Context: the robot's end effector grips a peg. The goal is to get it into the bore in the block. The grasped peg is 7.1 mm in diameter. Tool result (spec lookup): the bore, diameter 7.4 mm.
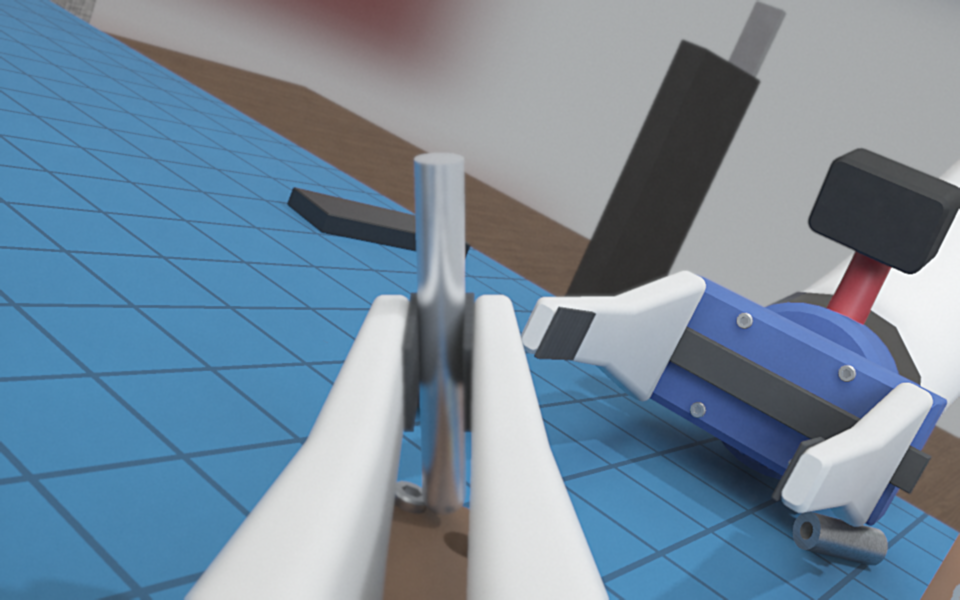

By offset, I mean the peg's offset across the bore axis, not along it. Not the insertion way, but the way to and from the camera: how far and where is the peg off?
4 mm too far from the camera

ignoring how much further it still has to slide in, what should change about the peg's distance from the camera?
make it closer

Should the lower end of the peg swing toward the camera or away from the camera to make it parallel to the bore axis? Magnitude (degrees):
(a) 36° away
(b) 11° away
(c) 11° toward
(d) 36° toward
c

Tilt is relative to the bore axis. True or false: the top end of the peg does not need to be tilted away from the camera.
False

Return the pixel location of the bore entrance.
(464, 545)

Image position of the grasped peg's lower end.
(444, 511)

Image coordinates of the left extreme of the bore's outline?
(443, 535)

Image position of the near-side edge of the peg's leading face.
(442, 517)

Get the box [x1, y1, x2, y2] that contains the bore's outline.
[443, 531, 486, 559]

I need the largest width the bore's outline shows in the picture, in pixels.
46 px

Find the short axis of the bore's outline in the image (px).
21 px

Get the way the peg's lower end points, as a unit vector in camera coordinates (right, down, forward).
[0.00, 0.93, 0.36]

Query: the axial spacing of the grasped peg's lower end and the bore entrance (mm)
2 mm

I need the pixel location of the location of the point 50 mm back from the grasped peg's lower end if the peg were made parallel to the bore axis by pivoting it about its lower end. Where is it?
(569, 232)

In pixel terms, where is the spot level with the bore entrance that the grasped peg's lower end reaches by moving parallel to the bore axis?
(440, 520)
